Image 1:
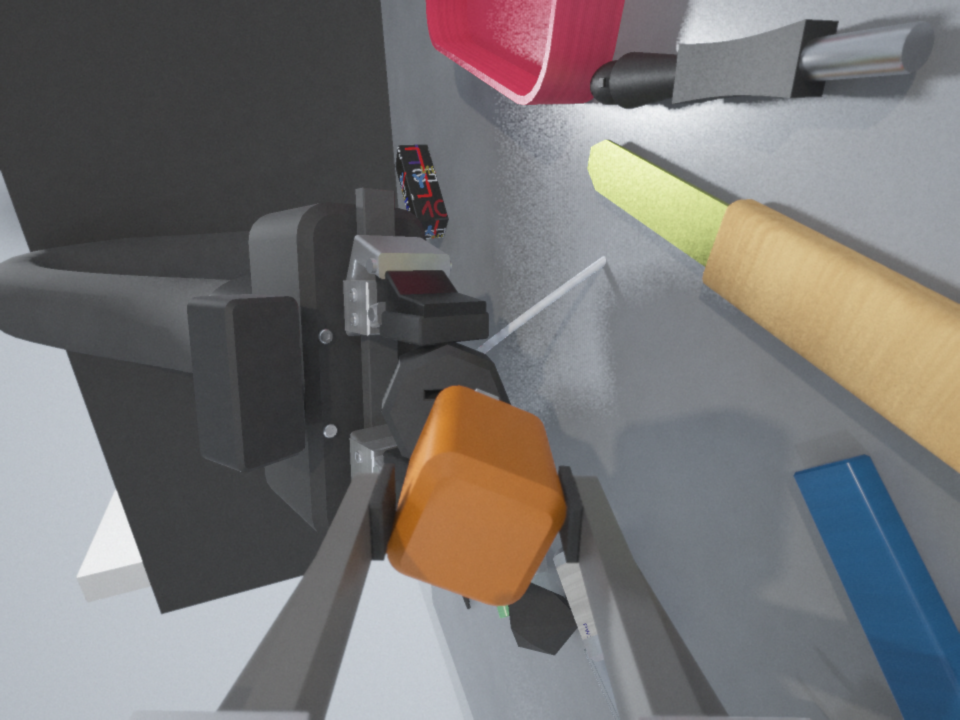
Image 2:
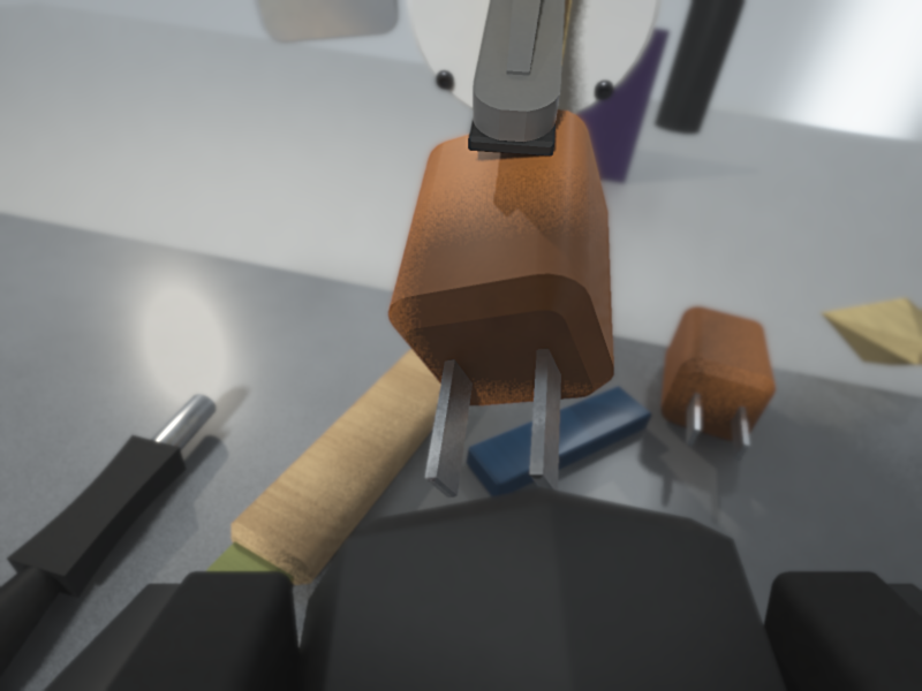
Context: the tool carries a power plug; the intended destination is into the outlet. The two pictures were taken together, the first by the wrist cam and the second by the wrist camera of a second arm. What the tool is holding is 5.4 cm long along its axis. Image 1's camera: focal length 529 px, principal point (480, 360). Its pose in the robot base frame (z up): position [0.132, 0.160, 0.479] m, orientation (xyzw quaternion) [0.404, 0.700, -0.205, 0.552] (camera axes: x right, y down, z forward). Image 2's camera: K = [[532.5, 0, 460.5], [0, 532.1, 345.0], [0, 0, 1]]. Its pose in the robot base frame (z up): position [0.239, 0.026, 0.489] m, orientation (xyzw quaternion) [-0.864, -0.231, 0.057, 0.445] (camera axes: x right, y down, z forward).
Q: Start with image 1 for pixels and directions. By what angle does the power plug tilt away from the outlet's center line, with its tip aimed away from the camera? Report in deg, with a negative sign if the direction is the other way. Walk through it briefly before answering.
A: Tip at (477, 415)
50 mm back along its center line: (475, 528)
If it were straight, that would be at (517, 494)
The difference has a component of 18.4 px away from the camera
At about 5.21 px/mm, that's 18.4 / 5.21 = 3.5 mm
Its back end leans asin(3.5 / 50) = 4° that way, so its tip points toward the camera
Answer: -4

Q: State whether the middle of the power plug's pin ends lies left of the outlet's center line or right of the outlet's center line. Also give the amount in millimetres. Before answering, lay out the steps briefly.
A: Tip at (477, 415), outlet at (437, 416)
Gap along the axis ≈ 11.8 mm
Pushed straight in, it lands at (471, 403)
Its miss has a component of 35.6 px right
Scale that way ≈ 3.49 px/mm
Offset = 35.6 / 3.49 = 10.2 mm
Answer: 10.2 mm right

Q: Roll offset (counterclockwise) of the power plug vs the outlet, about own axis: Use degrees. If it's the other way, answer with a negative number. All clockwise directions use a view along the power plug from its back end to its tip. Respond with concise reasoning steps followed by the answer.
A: Across its tip, its midline runs from (466, 410) to (487, 419)
Matched to the outlet, that would run from (465, 414) to (488, 415)
So it's rolled about 22° clockwise
Answer: -22

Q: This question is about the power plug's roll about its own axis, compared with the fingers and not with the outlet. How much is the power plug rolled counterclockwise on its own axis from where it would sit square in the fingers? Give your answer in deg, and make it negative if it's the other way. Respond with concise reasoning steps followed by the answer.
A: Across its tip, its midline runs from (466, 410) to (487, 419)
Square in the fingers, that would run from (465, 414) to (488, 415)
So it's rolled about 22° clockwise
Answer: -22

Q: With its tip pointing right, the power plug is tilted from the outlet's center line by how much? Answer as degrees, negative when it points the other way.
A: 11

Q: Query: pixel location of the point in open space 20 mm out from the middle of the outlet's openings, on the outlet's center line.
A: (443, 438)

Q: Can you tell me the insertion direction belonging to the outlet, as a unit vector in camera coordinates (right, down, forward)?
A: [-0.15, -0.18, 0.97]

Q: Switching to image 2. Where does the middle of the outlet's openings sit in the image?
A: (537, 560)

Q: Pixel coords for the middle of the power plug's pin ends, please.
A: (490, 489)

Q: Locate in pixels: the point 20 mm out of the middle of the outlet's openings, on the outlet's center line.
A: (520, 381)

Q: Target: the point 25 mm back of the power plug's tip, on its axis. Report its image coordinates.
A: (507, 317)

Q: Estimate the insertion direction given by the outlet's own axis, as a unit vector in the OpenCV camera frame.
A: [0.00, 0.74, -0.67]

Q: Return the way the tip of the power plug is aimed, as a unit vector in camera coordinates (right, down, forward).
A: [-0.13, 0.83, -0.55]

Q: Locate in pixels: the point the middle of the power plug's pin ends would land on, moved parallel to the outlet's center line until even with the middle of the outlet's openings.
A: (494, 596)
